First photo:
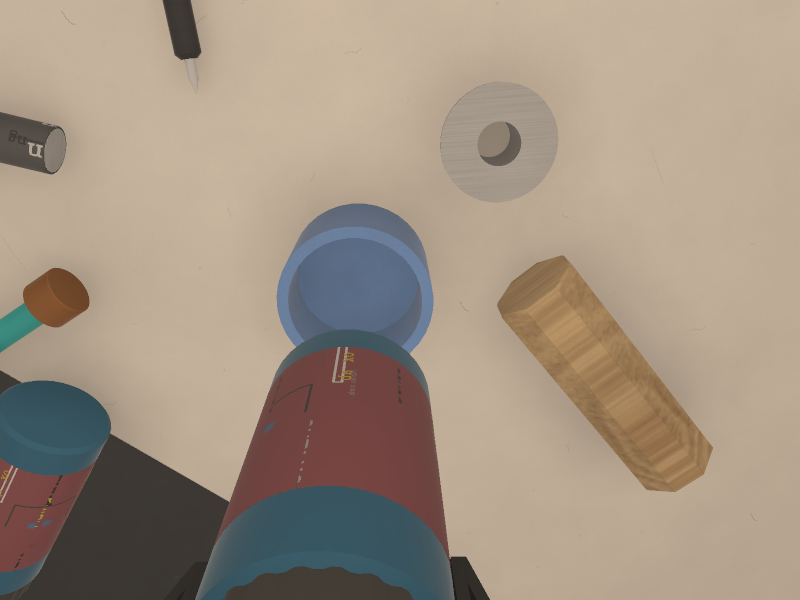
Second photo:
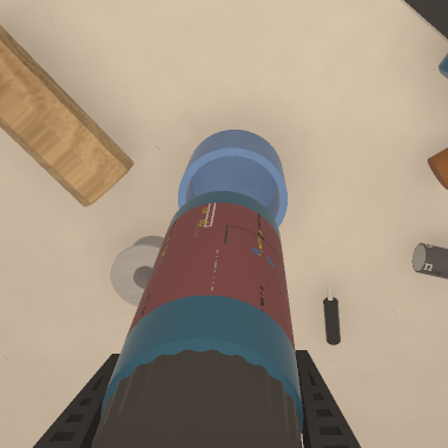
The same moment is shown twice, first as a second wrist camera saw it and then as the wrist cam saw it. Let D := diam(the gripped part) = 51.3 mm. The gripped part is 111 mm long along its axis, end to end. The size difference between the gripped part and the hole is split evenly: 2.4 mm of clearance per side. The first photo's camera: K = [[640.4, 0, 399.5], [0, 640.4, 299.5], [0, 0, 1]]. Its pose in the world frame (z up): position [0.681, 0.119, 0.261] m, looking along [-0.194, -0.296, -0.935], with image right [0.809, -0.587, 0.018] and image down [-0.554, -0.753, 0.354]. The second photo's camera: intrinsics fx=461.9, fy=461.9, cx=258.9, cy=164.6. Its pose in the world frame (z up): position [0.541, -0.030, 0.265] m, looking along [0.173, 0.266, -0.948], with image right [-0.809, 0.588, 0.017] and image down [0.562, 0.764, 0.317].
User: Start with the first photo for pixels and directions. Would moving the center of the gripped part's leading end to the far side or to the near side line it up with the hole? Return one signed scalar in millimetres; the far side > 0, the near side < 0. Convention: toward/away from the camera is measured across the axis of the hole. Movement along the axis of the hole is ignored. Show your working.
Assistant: The first photo: leading end at (350, 399), hole at (355, 302)
The second photo: leading end at (224, 241), hole at (232, 200)
Let g be the gap along the axis, d the offset away from the first photo's camera, and s the offset to the right in the first photo
s ≈ 2.5 mm
In the first photo it looks 31.3 mm out along the axis: 0.36 g + 0.93 d - 0.01 s = 31.3
In the second photo it looks 18.8 mm out along the axis: 0.39 g - 0.92 d - 0.03 s = 18.8
Solving: g = 66.8 mm, d = 7.8 mm
So: -7.8
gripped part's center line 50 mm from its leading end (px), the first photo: (339, 498)
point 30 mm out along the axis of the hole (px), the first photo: (351, 331)
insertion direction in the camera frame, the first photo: [-0.02, -0.35, 0.94]
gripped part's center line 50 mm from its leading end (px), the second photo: (216, 309)
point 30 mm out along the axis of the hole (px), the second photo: (230, 222)
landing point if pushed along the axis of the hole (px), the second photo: (230, 188)
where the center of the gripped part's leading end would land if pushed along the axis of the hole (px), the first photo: (359, 320)
